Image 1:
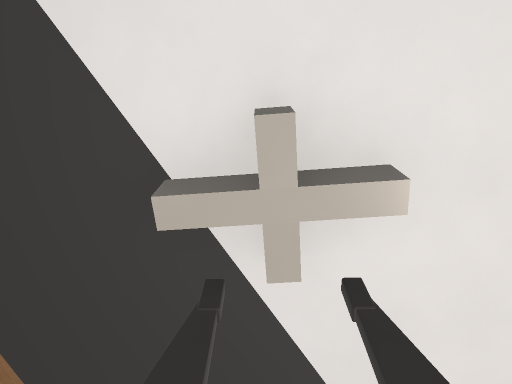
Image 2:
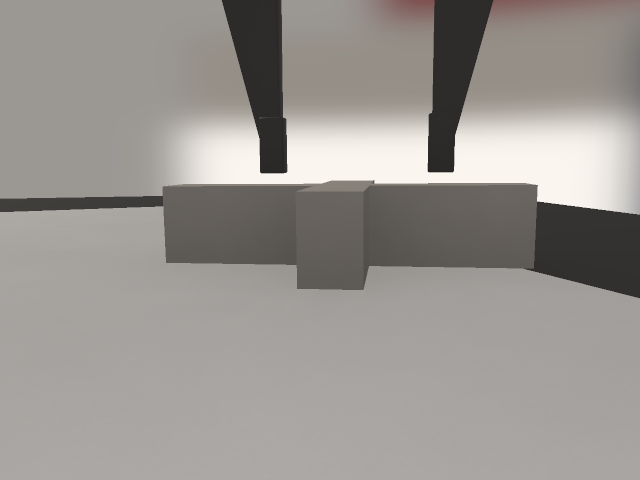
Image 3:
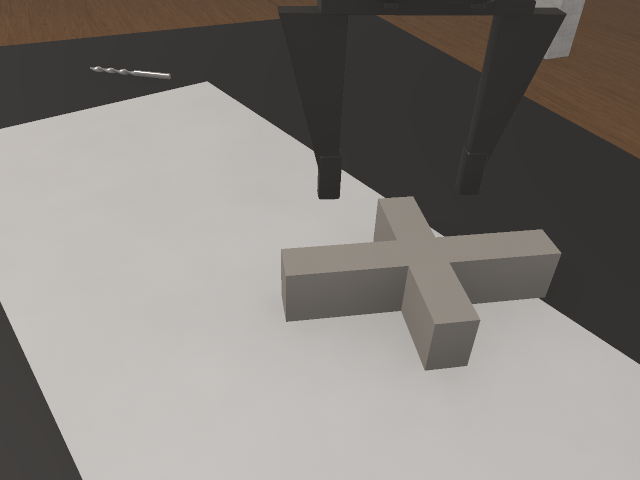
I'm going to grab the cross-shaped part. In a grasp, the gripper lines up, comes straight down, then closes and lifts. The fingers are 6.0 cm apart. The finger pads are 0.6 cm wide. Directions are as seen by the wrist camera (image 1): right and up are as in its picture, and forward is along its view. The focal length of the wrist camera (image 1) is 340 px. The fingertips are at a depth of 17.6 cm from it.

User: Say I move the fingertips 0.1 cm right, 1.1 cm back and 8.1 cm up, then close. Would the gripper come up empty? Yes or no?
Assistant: No

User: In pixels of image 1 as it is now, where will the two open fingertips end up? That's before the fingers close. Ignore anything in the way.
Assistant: [224, 124] and [348, 122]
